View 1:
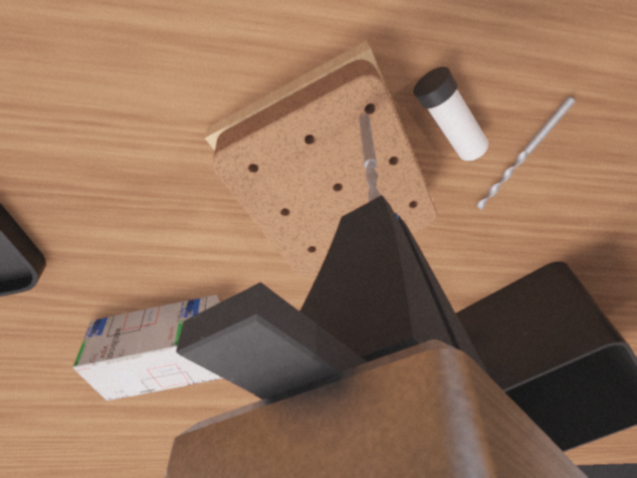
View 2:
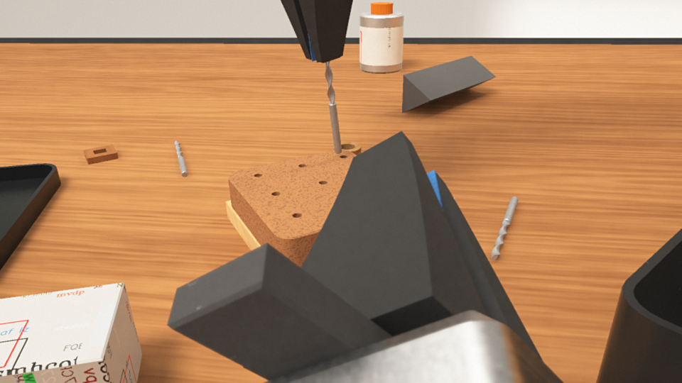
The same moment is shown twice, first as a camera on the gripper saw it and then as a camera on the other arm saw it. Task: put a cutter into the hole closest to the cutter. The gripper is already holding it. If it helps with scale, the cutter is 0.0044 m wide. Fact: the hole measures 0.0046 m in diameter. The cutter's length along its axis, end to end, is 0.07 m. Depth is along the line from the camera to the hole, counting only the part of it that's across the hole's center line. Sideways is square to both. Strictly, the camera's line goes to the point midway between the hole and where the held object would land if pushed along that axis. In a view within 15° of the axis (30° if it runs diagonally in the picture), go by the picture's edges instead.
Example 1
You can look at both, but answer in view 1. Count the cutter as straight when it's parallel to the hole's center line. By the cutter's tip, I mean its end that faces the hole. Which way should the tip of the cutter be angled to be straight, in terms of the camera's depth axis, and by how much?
Away from the camera, 2.2°
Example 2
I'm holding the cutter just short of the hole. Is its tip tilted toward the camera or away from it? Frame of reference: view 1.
Toward the camera.
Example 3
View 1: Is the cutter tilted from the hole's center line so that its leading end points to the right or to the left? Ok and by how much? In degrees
6.8 degrees right
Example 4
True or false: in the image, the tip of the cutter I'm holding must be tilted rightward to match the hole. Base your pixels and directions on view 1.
False
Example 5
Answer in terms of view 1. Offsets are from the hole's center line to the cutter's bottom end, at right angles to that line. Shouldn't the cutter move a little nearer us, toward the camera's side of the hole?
Yes
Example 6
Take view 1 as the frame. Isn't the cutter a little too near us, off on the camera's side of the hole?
No
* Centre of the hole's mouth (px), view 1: [370, 108]
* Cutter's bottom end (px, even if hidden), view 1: [364, 118]
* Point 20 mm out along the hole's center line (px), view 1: [380, 131]
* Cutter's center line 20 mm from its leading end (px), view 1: [368, 146]
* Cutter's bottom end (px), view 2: [338, 152]
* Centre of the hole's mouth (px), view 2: [343, 156]
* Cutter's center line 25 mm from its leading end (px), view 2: [333, 113]
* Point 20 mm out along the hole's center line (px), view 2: [342, 125]
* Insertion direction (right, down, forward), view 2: [0.02, 0.90, 0.43]
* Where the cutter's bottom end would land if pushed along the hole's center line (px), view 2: [338, 158]
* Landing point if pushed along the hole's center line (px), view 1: [362, 114]
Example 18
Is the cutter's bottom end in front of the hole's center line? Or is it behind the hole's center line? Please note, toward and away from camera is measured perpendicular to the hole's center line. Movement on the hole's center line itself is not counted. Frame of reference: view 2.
In front
